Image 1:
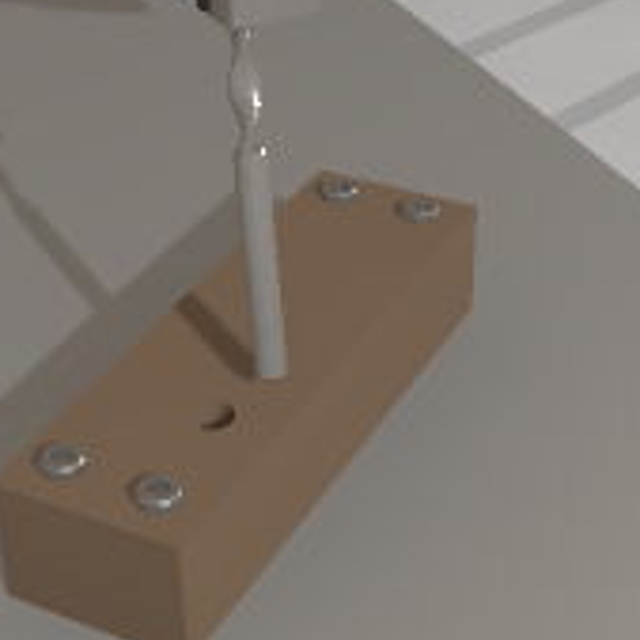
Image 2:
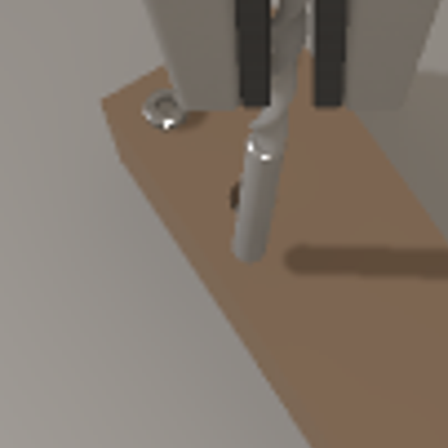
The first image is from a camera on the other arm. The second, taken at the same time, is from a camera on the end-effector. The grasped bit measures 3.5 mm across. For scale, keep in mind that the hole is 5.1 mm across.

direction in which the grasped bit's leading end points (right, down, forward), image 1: [0.05, 0.87, 0.49]
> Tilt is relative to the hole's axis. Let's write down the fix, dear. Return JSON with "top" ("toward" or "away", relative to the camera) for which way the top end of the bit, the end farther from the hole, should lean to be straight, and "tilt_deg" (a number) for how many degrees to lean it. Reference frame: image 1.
{"top": "toward", "tilt_deg": 7}
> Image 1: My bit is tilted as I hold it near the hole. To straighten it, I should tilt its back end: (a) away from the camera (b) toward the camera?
b
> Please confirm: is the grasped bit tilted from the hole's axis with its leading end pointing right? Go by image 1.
yes
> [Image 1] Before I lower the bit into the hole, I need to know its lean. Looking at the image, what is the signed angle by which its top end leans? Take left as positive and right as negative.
3°
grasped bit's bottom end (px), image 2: (249, 249)
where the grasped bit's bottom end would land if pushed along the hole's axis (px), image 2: (251, 258)
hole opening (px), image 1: (211, 415)
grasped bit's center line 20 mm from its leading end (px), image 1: (254, 200)
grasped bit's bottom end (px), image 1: (271, 374)
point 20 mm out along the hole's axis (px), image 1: (203, 252)
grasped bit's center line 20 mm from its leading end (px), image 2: (262, 168)
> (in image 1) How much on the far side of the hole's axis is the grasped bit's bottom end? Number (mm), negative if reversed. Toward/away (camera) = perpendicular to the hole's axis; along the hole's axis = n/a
3.3
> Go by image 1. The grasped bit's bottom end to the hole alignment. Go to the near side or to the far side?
near side
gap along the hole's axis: 2.7 mm
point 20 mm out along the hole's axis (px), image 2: (238, 112)
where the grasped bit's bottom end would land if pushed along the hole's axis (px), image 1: (271, 394)
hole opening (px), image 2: (252, 197)
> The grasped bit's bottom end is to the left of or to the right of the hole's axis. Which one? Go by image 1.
right
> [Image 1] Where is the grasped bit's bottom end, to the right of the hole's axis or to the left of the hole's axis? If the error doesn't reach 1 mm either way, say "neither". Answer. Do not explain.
right
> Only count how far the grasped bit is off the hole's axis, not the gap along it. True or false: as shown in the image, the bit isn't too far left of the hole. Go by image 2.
False
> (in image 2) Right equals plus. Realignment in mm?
1.4 mm
